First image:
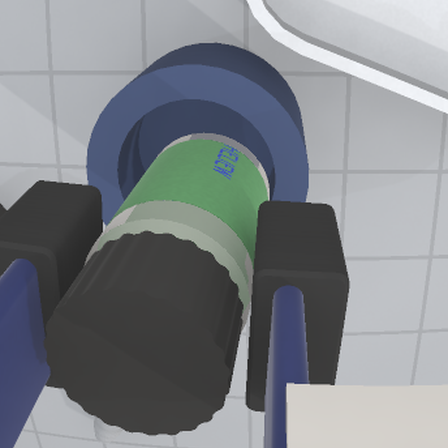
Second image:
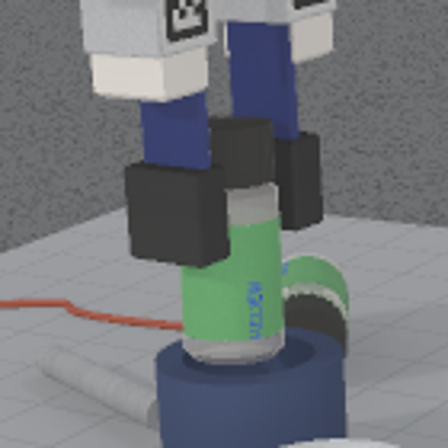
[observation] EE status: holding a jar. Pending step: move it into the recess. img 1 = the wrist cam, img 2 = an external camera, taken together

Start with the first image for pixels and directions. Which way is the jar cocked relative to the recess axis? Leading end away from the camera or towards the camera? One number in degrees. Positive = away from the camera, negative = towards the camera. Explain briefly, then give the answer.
If it were straight, the jar would be seen about 23° from end-on
It's seen about 25° from end-on
Its rear end leans 25 - 23 = 2° away from the camera, so its leading end points towards the camera
So: -2
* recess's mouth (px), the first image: [195, 177]
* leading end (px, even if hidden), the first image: [210, 187]
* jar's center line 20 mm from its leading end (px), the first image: [187, 240]
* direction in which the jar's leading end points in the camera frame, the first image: [0.06, -0.27, 0.96]
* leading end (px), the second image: [235, 354]
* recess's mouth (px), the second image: [248, 354]
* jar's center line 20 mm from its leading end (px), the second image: [230, 261]
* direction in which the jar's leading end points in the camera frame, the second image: [0.06, 0.97, 0.25]
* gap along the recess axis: 0.7 mm
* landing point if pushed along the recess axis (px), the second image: [235, 357]
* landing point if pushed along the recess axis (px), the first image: [210, 185]
